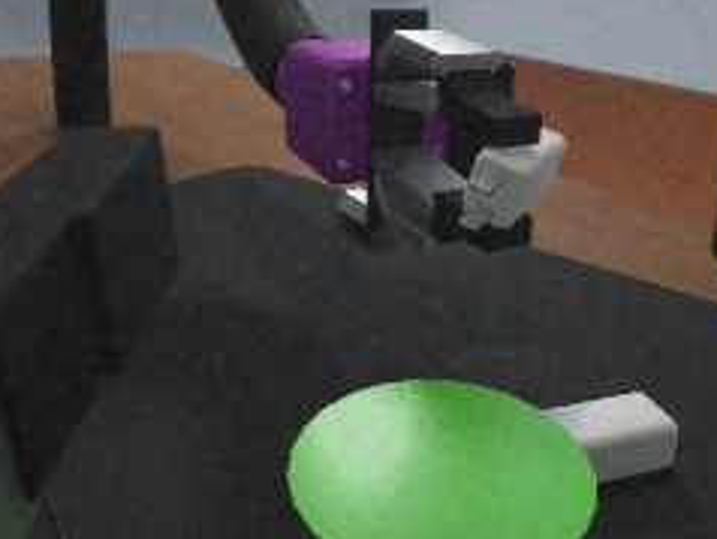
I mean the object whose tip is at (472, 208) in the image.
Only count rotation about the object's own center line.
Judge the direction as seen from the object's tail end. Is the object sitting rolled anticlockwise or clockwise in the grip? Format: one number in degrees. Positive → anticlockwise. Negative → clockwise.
+15
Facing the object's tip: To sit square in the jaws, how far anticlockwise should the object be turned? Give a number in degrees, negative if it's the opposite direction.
+15
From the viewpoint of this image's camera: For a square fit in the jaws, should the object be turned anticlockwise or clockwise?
Anticlockwise
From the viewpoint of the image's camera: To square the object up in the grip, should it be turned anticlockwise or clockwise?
Anticlockwise
